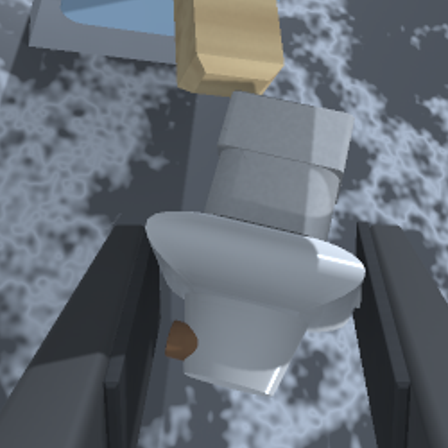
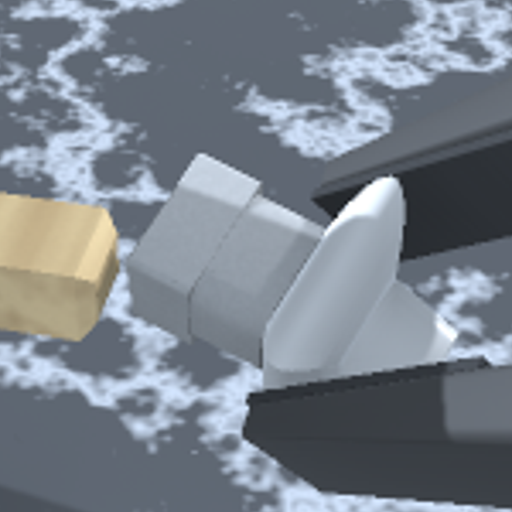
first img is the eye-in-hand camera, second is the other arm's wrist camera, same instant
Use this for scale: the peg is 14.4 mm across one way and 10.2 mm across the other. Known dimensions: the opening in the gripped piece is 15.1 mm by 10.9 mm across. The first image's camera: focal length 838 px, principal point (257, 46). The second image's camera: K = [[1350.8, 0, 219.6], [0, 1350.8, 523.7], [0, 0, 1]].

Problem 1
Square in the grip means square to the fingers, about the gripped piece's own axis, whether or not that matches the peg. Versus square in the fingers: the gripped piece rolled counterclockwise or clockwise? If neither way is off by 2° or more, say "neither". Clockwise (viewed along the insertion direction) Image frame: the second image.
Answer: neither

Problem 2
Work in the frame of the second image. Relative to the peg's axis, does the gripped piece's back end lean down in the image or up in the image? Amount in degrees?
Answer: down, 17.6°

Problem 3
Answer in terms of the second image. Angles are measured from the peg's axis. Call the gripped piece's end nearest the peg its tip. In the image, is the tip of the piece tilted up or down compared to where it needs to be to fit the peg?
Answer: up

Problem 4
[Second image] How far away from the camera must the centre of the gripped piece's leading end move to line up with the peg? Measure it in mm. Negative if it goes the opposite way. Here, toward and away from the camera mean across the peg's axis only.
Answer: -7.4

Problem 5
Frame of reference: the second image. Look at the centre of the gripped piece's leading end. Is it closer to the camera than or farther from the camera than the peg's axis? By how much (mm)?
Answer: farther, 7.4 mm

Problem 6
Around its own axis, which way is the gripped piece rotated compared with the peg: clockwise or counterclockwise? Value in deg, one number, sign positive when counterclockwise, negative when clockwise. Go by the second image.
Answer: 21.8

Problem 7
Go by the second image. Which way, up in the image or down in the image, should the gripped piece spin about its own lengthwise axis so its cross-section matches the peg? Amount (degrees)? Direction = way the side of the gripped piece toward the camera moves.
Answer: up, 21.8°

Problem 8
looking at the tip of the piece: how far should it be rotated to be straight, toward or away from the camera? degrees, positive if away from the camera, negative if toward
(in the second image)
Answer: -7.1°

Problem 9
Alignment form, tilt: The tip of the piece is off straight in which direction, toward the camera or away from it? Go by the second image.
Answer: The tip is off straight by 7.1° away from the camera.
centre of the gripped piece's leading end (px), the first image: (292, 121)
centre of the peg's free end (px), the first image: (231, 86)
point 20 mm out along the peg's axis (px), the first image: (241, 207)
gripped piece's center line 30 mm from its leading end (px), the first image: (245, 312)
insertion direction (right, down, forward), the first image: [-0.09, -0.84, 0.54]
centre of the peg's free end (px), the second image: (107, 276)
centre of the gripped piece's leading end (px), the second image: (165, 235)
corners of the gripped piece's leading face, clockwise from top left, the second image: (200, 148), (204, 211), (132, 317), (123, 262)
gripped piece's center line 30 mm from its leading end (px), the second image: (367, 338)
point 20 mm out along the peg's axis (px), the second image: (262, 299)
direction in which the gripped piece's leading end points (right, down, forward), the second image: [-0.86, -0.47, 0.18]
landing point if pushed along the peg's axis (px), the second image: (126, 229)
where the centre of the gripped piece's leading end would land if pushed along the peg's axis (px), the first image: (288, 92)
